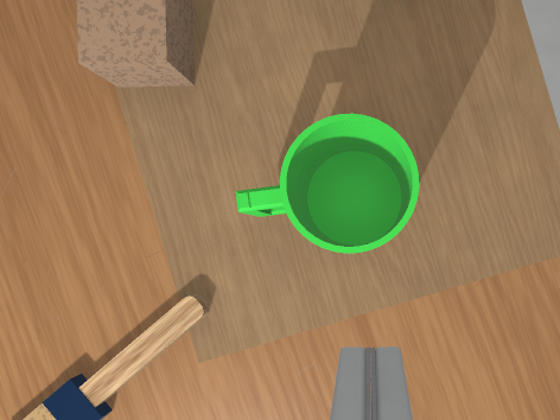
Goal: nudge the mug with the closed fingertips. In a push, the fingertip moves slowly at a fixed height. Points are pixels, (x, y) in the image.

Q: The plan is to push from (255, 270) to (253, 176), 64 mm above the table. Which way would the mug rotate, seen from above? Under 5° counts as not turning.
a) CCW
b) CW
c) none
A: b
